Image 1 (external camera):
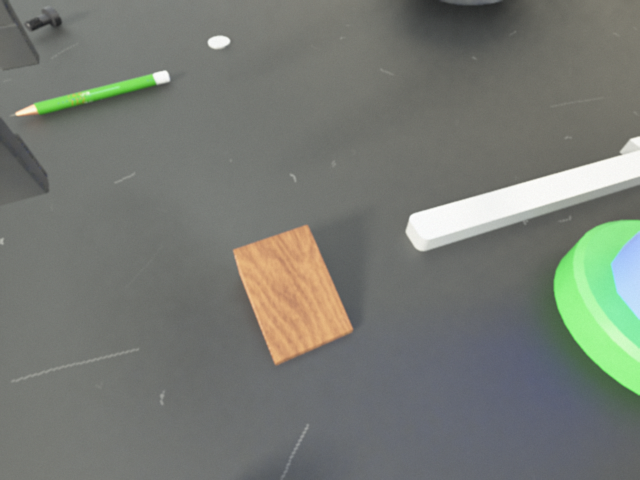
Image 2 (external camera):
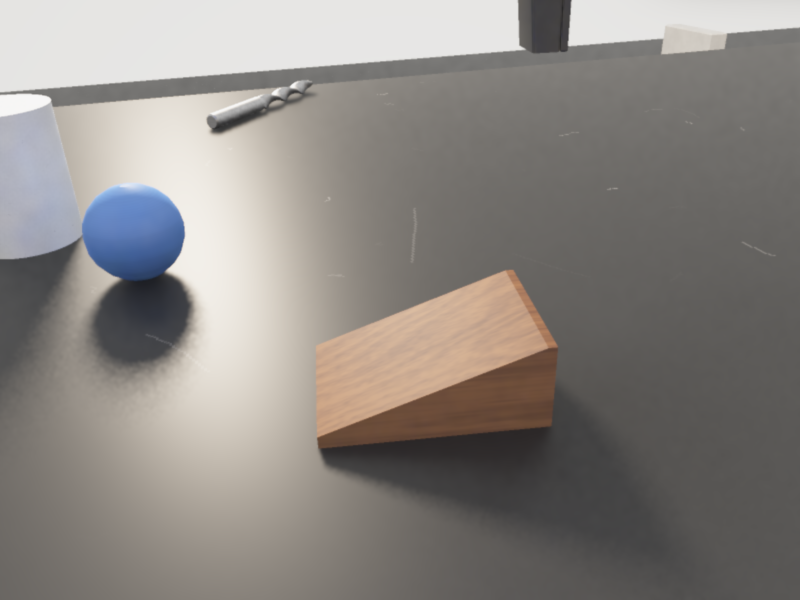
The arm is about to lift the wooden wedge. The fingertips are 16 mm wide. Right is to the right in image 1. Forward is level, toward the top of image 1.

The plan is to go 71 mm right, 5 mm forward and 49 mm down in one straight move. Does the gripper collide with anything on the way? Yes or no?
Yes
